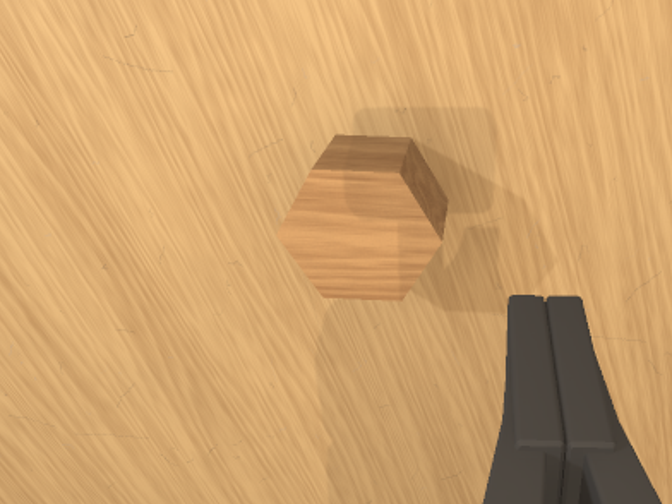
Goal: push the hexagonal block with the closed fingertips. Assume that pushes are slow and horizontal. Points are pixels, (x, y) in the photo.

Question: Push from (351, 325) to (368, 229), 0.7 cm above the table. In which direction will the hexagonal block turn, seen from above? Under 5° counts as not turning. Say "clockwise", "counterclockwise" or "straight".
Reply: straight
